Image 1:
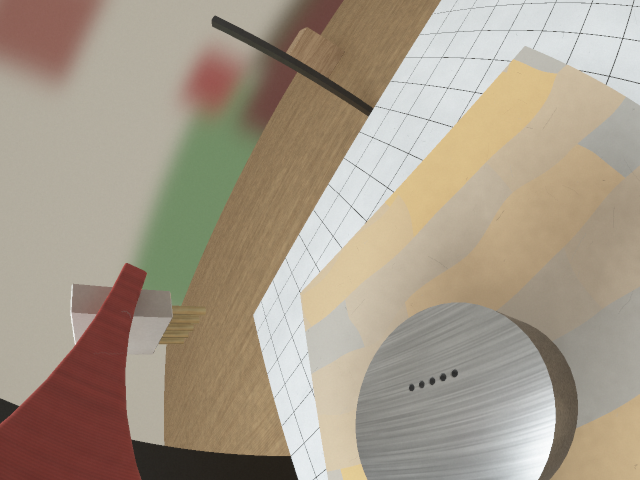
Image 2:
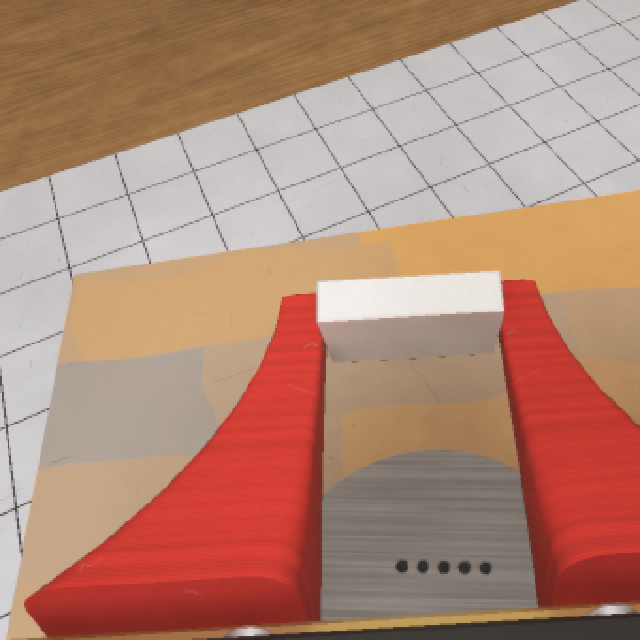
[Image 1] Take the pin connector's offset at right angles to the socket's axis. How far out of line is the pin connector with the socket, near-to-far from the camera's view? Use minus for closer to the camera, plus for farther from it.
+7 mm

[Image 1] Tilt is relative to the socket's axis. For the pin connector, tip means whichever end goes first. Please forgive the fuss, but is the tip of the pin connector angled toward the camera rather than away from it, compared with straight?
No

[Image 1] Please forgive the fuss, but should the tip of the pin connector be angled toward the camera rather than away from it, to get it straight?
Yes

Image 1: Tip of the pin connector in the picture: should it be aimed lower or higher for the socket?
lower

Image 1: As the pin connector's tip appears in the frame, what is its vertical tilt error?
Tip tilted up

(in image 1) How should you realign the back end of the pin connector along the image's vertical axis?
Tilt it up

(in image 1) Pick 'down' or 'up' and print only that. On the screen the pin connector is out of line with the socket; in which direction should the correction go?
down

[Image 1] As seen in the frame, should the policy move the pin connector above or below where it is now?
Below

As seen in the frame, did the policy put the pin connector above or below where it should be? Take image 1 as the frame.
Above
